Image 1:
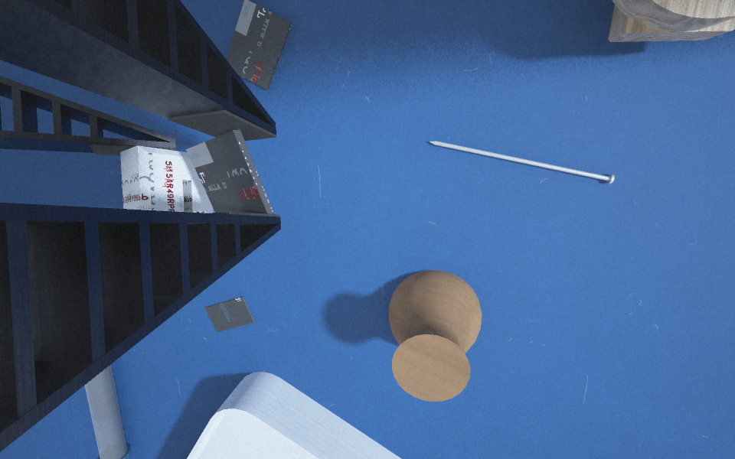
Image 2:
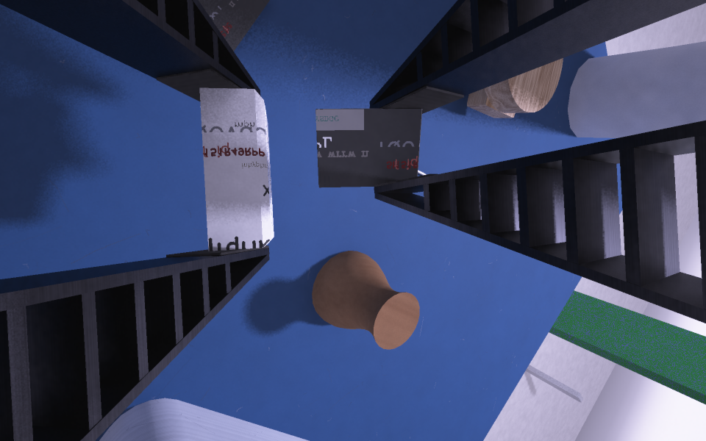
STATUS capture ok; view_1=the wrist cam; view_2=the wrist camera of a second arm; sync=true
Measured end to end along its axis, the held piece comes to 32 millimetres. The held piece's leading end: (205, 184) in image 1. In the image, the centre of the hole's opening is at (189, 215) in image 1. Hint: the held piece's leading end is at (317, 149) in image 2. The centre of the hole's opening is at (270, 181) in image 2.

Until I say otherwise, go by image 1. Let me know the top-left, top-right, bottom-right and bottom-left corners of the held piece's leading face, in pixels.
(185, 149), (192, 147), (223, 216), (218, 219)
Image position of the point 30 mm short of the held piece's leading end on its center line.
(251, 174)
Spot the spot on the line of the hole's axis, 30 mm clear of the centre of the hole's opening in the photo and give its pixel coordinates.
(239, 209)
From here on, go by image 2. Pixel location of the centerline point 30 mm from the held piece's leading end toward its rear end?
(412, 148)
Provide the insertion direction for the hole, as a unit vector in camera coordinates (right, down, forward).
[-0.98, 0.05, -0.19]
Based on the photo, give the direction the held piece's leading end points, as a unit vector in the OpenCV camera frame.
[-1.00, 0.03, -0.06]
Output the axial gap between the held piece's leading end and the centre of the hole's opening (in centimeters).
1.5 cm
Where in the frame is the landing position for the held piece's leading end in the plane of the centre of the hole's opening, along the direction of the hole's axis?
(268, 150)
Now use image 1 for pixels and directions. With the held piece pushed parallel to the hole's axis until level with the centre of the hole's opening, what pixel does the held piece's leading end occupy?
(182, 188)
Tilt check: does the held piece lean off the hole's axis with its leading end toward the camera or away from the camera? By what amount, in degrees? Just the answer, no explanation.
away, 8 deg
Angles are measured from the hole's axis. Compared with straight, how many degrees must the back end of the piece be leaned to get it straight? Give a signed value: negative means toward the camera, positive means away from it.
+8°
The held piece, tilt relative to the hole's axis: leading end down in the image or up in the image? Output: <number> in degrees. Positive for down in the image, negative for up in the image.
0
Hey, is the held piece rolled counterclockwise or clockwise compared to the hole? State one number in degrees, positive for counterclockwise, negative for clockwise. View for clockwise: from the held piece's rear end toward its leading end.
23
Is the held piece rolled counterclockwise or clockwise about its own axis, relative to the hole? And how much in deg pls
counterclockwise, 23 deg
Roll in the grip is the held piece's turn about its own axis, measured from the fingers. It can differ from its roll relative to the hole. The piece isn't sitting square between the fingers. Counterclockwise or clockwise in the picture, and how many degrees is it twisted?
Counterclockwise, 23°
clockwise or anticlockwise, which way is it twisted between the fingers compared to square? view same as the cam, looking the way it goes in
anticlockwise
